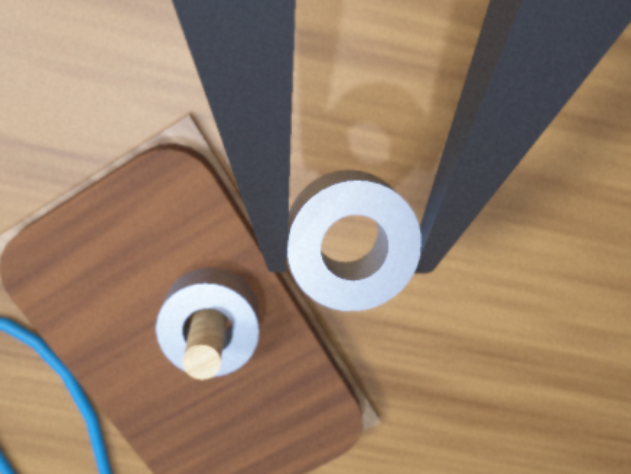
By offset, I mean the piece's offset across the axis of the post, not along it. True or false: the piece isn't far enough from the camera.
True
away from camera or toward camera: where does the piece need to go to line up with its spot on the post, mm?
away from camera, 30.9 mm
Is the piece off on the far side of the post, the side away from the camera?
No
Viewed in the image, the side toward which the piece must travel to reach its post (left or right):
Left
